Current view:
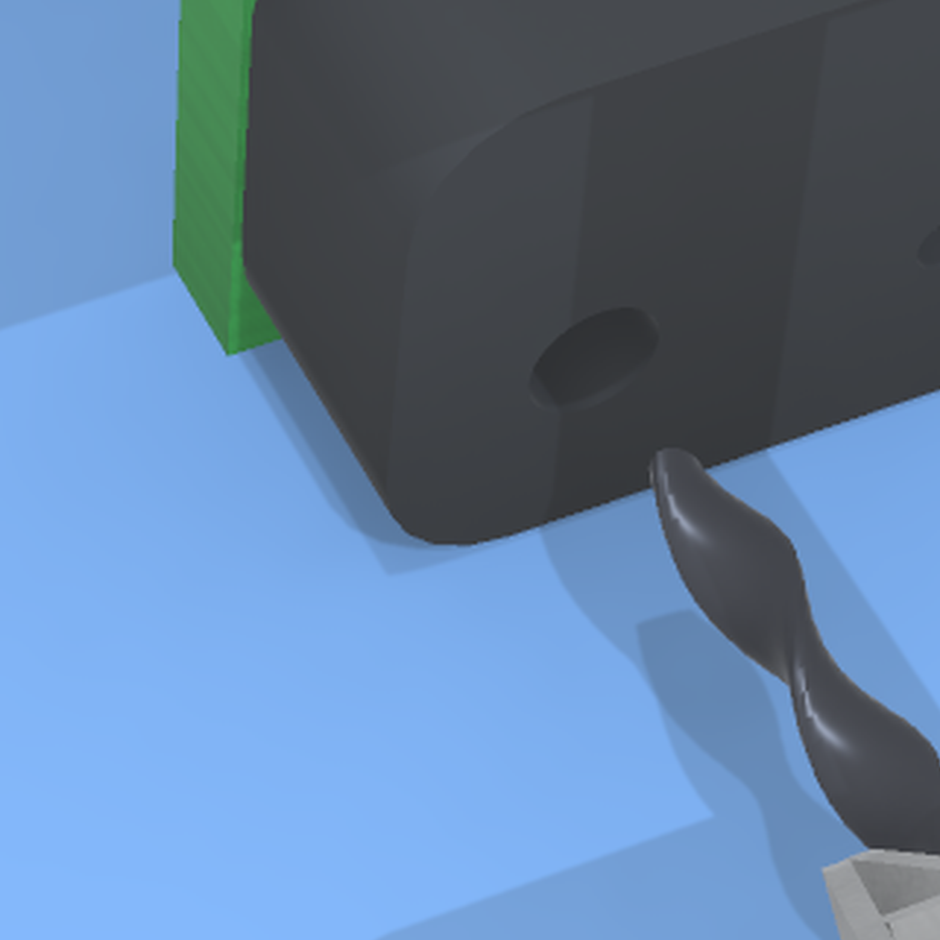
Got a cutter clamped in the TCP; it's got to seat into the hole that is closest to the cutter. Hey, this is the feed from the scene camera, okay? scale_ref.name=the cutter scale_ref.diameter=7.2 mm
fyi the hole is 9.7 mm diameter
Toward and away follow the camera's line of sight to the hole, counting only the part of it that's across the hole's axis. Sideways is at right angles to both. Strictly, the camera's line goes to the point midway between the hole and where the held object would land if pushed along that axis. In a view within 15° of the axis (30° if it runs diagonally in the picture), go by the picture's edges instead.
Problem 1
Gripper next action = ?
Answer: It's lined up and straight, so push it straight in.
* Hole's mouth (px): (594, 360)
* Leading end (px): (677, 474)
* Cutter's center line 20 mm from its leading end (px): (828, 696)
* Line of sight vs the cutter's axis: 58°
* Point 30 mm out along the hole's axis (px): (812, 687)
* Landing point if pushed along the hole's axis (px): (595, 352)
